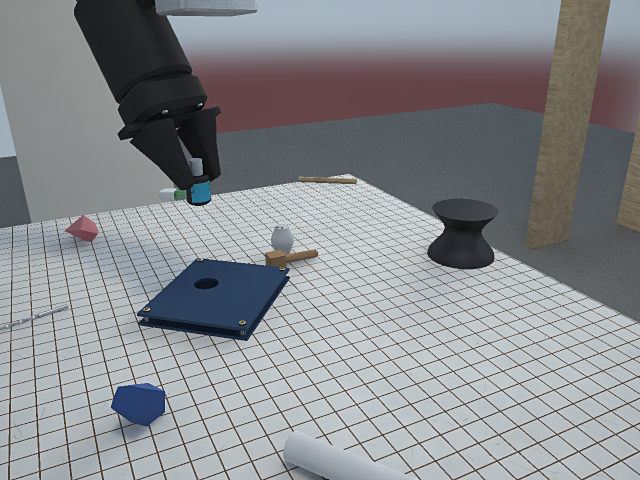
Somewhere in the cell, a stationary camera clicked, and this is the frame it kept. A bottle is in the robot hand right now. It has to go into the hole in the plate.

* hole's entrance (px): [206, 283]
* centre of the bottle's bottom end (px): [199, 202]
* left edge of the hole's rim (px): [193, 284]
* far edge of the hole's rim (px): [205, 278]
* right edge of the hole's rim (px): [218, 282]
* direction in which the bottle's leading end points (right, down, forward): [0.00, 0.91, 0.41]
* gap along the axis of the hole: 7.36 cm
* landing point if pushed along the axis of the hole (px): [207, 282]

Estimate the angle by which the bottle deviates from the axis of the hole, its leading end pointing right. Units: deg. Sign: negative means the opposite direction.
-1

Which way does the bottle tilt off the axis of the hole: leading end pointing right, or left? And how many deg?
left, 1°
